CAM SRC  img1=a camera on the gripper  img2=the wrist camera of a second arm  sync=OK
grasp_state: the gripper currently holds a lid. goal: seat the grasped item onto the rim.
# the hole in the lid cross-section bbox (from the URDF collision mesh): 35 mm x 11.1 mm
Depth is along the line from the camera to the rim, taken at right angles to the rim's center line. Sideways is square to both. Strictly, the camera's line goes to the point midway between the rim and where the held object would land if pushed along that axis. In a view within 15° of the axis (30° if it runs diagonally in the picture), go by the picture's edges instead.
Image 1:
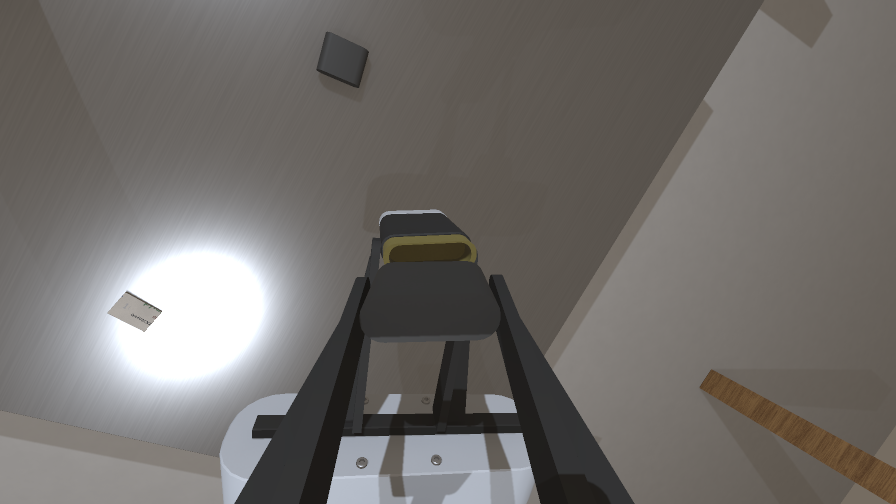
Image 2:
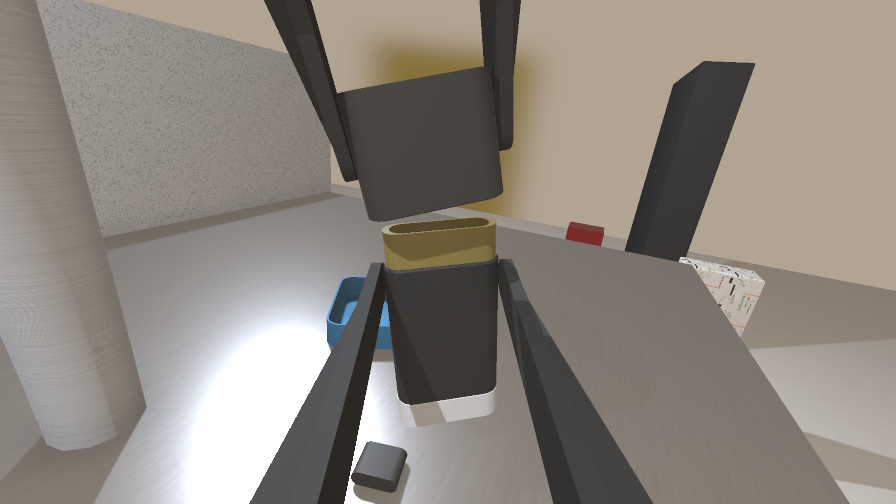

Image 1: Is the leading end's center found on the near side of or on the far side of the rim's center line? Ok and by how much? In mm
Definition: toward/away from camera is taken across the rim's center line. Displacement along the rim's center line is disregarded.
Far side, 5 mm
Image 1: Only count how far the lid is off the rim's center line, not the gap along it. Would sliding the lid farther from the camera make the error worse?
Yes
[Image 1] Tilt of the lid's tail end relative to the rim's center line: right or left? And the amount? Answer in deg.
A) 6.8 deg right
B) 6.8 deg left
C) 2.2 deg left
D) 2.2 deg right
B
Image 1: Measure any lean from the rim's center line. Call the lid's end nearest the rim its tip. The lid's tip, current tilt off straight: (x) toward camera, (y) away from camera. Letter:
y
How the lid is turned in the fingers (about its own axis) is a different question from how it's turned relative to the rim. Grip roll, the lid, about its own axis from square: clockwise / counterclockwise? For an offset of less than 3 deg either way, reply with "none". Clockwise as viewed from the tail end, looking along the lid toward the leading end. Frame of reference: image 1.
none
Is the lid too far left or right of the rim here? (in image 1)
left
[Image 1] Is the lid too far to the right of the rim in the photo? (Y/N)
N
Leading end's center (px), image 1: (430, 280)
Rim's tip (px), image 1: (430, 256)
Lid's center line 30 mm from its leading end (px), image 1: (430, 316)
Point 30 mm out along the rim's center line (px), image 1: (445, 283)
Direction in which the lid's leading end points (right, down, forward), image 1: [-0.04, -0.27, 0.96]
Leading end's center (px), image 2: (436, 204)
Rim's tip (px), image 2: (439, 225)
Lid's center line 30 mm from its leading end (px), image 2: (414, 85)
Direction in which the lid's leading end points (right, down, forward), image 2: [0.17, 0.90, 0.40]
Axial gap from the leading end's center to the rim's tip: 8 mm
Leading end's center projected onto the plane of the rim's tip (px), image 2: (437, 232)
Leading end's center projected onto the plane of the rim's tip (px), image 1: (427, 273)
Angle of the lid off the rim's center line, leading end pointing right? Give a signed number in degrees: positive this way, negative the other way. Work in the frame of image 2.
7.4
